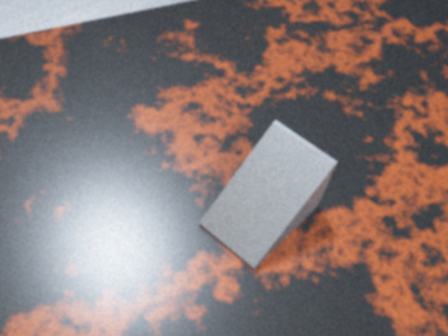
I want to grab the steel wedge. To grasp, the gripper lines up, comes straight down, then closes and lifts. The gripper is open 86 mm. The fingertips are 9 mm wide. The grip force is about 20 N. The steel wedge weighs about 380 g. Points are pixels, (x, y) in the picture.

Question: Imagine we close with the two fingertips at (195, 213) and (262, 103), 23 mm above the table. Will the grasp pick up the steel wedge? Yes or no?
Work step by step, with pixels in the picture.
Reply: Way in: clear.
Between the pads: nothing. They close 3 mm to the side of it.
Answer: No
